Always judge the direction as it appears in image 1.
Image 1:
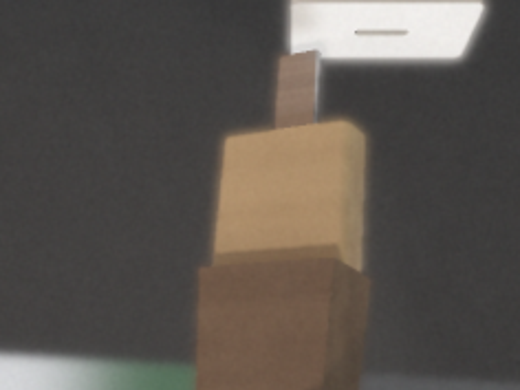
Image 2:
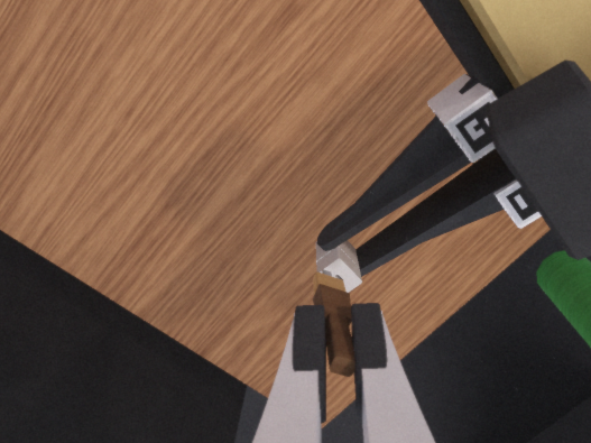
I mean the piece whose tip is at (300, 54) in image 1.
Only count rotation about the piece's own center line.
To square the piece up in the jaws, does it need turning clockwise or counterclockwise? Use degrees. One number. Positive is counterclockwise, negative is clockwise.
24
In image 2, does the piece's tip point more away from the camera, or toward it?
away
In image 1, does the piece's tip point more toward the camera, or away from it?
away
